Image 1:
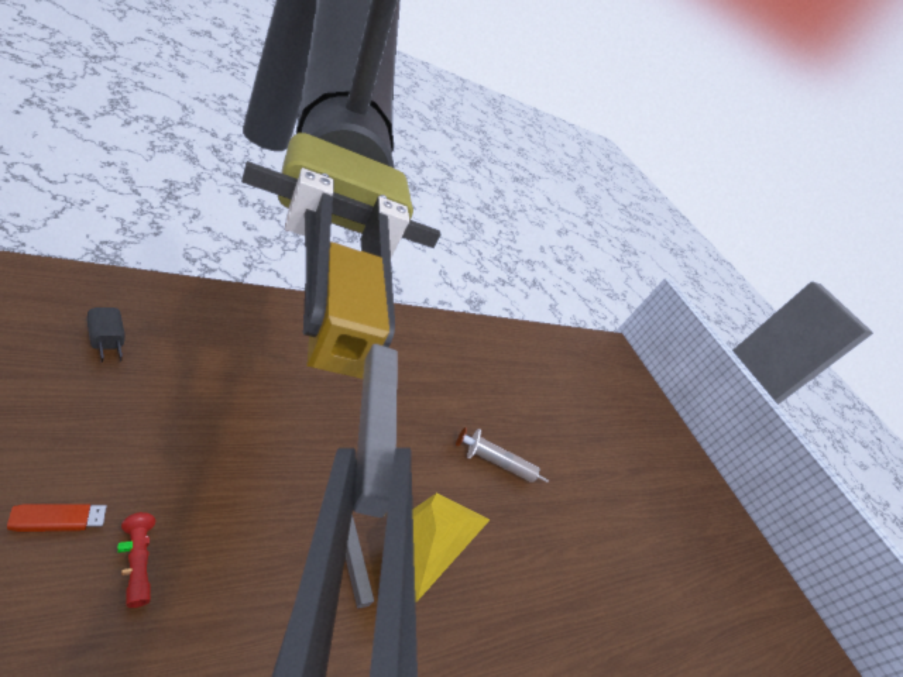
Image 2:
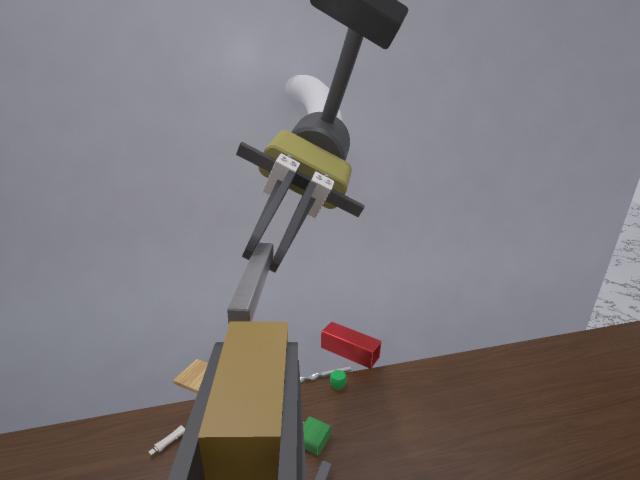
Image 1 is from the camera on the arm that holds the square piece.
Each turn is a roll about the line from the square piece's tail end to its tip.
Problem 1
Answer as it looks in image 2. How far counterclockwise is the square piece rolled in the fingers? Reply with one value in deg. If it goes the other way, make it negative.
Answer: +25
